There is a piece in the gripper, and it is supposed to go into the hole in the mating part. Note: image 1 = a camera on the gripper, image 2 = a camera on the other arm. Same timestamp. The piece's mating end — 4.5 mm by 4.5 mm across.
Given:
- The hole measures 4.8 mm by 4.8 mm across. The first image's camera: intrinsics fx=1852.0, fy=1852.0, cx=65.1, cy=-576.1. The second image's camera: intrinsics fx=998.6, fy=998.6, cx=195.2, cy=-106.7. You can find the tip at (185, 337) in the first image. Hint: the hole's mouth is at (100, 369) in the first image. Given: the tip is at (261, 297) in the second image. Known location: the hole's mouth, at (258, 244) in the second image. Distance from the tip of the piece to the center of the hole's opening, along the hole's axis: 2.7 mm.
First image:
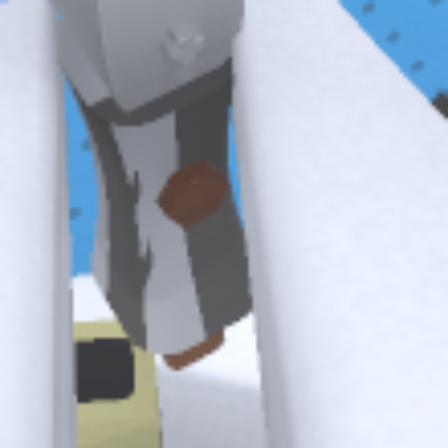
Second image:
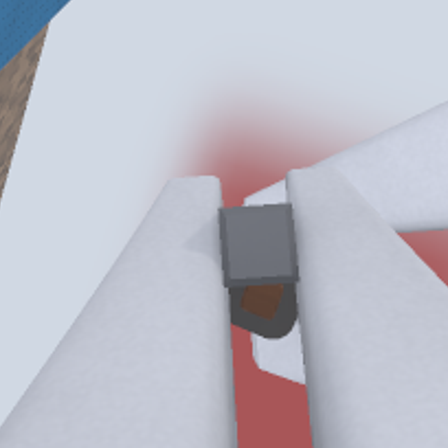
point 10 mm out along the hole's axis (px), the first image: (89, 277)
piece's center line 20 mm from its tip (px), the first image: (158, 146)
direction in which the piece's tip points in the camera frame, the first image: [0.12, 0.86, 0.50]
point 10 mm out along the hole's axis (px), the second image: (258, 244)
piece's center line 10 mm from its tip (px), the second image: (262, 290)
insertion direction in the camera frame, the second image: [-0.06, -0.33, -0.94]
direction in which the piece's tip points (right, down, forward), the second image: [-0.07, -0.29, -0.95]
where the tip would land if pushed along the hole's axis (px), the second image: (261, 298)
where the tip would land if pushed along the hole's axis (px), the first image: (187, 361)

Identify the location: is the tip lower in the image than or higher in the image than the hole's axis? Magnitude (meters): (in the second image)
0.0061 m lower

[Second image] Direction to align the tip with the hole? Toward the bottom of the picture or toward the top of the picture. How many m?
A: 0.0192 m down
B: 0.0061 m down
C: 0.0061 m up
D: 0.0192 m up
C

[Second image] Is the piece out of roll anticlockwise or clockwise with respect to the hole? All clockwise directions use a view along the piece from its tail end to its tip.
anticlockwise

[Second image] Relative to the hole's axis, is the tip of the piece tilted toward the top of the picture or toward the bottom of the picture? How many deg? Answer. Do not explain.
2° down

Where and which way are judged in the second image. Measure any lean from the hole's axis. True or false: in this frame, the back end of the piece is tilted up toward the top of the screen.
True

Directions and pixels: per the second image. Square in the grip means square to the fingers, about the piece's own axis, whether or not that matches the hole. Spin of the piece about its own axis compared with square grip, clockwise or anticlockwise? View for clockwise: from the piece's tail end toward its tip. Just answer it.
anticlockwise

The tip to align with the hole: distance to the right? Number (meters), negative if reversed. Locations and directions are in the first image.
-0.0062

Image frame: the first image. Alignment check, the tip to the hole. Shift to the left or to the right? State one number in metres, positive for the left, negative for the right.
0.0062
